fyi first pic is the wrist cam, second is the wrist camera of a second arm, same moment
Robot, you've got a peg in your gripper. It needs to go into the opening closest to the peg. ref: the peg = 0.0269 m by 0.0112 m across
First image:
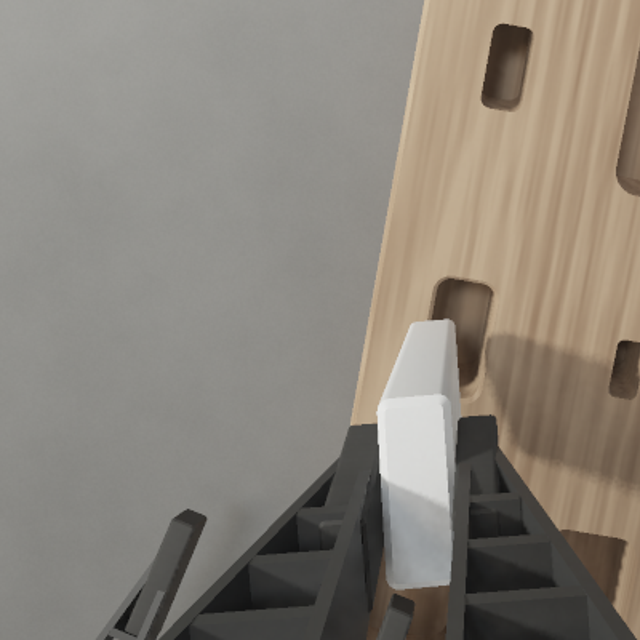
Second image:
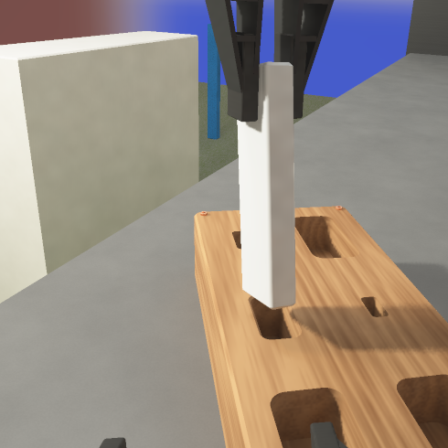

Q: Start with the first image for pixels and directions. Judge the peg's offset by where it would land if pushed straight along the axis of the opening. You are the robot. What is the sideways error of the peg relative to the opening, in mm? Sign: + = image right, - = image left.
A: -4.5 mm
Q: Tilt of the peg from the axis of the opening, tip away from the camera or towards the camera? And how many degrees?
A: away, 14°
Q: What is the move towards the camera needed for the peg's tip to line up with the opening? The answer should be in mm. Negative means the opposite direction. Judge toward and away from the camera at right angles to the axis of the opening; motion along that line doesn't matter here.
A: 5.0
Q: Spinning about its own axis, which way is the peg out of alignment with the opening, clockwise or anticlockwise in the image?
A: It's out anticlockwise.
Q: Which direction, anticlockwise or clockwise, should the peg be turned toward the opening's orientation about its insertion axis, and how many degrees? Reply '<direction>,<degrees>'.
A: clockwise,14
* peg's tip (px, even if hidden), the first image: (435, 377)
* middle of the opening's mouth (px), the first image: (457, 340)
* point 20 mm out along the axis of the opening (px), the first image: (454, 374)
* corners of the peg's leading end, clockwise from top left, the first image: (414, 326), (450, 323), (457, 428), (420, 431)
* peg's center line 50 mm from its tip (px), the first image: (428, 428)
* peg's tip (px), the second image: (268, 298)
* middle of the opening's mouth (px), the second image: (273, 314)
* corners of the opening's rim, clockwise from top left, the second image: (249, 296), (282, 293), (301, 335), (263, 338)
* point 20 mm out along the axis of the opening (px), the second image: (276, 272)
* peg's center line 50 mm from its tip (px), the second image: (265, 171)
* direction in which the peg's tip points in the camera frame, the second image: [0.02, 0.98, 0.18]
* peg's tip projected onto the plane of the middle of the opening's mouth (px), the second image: (266, 323)
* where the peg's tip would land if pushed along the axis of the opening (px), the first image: (438, 357)
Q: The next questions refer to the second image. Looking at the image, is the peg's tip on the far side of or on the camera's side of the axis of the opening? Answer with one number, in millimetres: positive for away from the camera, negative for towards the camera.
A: -6.2
